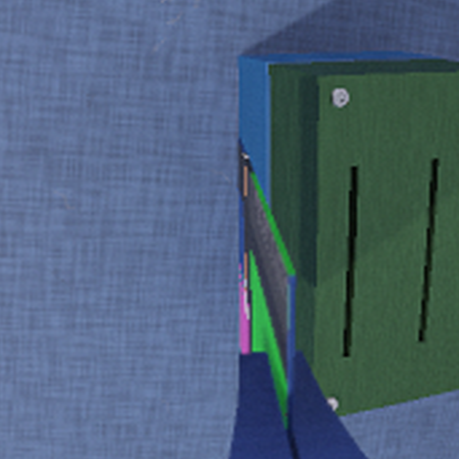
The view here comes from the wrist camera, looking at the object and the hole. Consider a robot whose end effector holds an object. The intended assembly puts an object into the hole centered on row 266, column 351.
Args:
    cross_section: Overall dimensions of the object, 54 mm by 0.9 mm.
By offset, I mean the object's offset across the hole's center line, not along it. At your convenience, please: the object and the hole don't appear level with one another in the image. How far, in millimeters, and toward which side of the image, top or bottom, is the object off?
Toward the top, 10.2 mm
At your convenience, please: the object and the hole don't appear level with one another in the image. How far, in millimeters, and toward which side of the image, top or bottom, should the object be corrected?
Toward the bottom, 10.2 mm
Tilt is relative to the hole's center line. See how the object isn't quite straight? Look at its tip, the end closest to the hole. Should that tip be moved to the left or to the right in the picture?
Left
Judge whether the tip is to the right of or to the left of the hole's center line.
Left
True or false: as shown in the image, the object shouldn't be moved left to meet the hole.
True
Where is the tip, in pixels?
(240, 247)
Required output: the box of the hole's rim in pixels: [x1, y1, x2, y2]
[342, 165, 358, 357]
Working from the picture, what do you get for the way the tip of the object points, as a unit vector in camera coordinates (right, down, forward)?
[-0.02, -0.23, 0.97]
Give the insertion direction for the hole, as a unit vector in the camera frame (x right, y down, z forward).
[-0.23, -0.22, 0.95]
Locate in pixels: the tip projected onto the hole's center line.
(359, 273)
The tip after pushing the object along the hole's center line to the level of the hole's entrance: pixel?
(234, 240)
